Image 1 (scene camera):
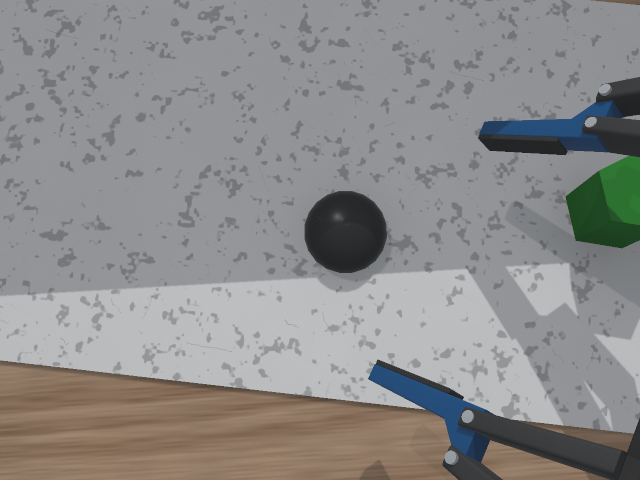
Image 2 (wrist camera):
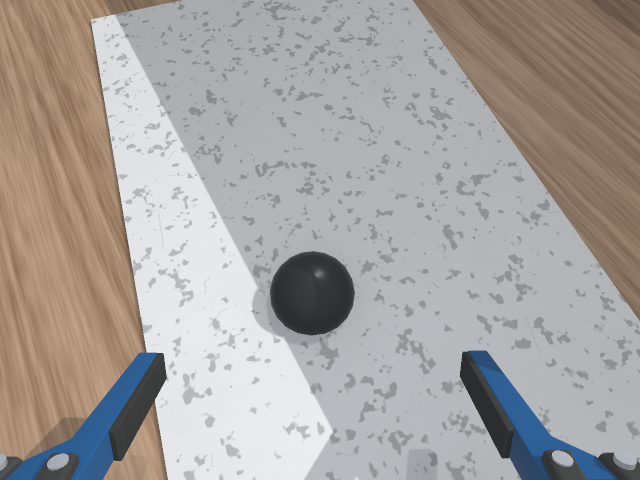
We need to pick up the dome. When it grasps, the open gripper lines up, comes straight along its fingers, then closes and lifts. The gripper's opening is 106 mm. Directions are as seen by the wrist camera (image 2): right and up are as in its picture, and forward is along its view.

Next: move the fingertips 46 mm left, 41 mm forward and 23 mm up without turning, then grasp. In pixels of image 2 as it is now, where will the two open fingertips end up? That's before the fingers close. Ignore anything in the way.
[95, 288] and [329, 286]

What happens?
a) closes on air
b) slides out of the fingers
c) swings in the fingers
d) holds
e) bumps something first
e
